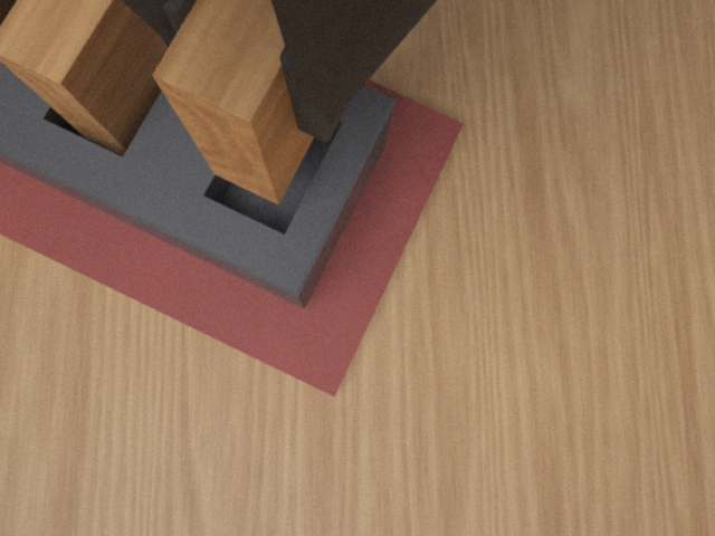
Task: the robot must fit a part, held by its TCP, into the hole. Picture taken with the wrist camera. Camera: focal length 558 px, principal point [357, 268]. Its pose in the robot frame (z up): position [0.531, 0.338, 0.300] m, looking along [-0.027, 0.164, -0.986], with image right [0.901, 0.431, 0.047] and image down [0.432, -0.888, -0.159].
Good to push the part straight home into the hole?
Yes. It's lined up and straight, so guide it straight in.
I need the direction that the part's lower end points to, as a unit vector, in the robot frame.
[0.00, 0.00, -1.00]
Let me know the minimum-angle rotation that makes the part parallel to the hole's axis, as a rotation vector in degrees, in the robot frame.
[0, 0, 0]
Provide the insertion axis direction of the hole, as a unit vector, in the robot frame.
[0.00, 0.00, -1.00]
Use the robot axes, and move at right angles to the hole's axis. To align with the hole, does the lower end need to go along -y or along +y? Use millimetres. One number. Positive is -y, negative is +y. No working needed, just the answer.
1.3
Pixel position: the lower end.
[273, 140]
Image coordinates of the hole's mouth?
[274, 158]
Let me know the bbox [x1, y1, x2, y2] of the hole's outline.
[203, 84, 342, 234]
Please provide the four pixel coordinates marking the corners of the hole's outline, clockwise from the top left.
[264, 84], [342, 122], [284, 234], [203, 195]
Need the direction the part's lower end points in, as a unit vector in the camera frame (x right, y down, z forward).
[-0.05, 0.16, 0.99]
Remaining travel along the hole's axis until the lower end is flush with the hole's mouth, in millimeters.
9.0 mm
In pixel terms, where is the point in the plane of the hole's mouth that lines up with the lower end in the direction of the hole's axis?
[276, 153]
